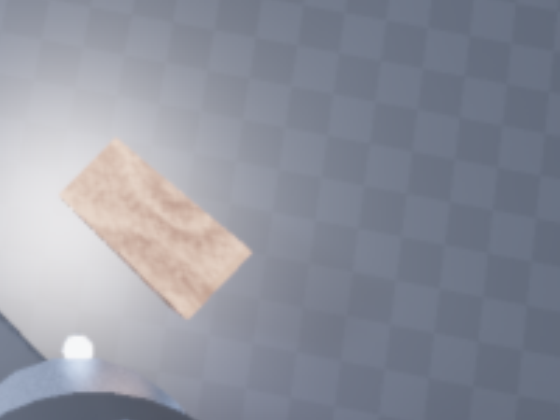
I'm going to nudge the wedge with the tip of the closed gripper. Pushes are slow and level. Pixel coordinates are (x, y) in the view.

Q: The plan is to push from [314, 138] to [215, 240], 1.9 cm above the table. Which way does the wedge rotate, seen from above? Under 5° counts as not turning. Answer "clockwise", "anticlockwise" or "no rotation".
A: clockwise
